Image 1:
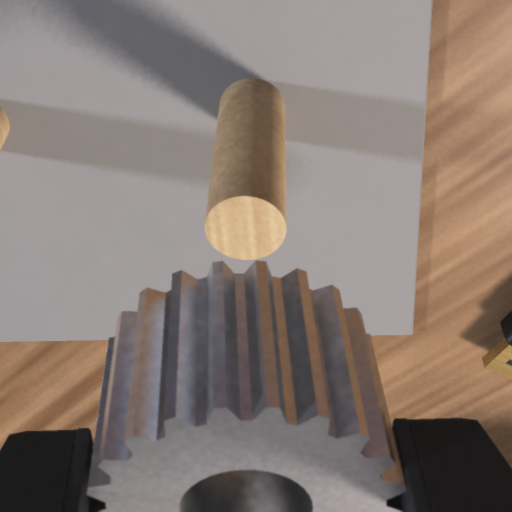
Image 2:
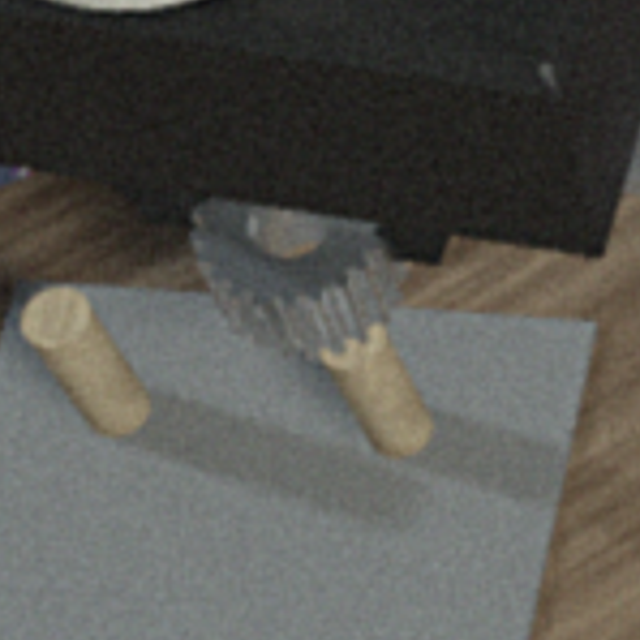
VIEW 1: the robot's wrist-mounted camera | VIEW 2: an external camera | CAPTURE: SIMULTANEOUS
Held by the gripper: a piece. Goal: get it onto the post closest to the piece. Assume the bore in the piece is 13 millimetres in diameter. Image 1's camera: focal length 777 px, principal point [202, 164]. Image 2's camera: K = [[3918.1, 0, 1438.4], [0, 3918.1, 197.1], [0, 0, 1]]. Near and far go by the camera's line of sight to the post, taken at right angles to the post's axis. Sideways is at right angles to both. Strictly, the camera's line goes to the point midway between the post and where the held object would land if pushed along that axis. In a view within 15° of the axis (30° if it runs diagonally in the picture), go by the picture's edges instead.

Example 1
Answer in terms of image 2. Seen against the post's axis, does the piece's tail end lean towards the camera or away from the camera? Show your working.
If it were straight, the piece would be seen about 33° from end-on
It's seen about 30° from end-on
Its tail end leans 33 - 30 = 3° towards the camera, so its leading end points away from the camera
Final answer: Towards
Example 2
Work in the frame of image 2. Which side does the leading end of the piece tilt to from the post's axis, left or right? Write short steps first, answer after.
Leading end at [312, 277]
10 mm back along its center line: [300, 247]
If it were straight, that would be at [296, 247]
The difference has a component of 3.7 px right
At about 6.42 px/mm, that's 3.7 / 6.42 = 0.6 mm
Its tail end leans asin(0.6 / 10) = 3° that way, so its leading end points left
Final answer: Left
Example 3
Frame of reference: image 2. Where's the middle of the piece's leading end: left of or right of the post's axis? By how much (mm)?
Left, 0.5 mm
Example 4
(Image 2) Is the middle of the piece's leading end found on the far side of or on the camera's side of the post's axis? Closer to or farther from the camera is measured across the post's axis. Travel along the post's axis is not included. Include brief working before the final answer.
Image 2: leading end at [312, 277], post at [350, 338]
Image 1: leading end at [239, 359], post at [245, 228]
Let g be the gap along the axis, d the offset away from image 2's camera, and s the offset to the right in image 2
s ≈ -0.5 mm
In image 2 it looks 11.7 mm out along the axis: 0.53 g + 0.85 d = 11.7
In image 1 it looks 15.3 mm out along the axis: 0.63 g - 0.56 d - 0.54 s = 15.3
Solving: g = 23.2 mm, d = -0.7 mm
Final answer: Camera's side
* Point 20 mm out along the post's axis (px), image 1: [239, 333]
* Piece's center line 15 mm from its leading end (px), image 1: [244, 473]
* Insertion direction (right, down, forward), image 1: [0.08, -0.56, 0.82]
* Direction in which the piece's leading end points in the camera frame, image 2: [-0.06, 0.49, 0.87]
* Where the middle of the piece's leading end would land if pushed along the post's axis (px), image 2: [349, 343]
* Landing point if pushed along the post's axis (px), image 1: [245, 233]
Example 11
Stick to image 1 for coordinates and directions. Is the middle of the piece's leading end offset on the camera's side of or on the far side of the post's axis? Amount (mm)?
Far side, 0.8 mm
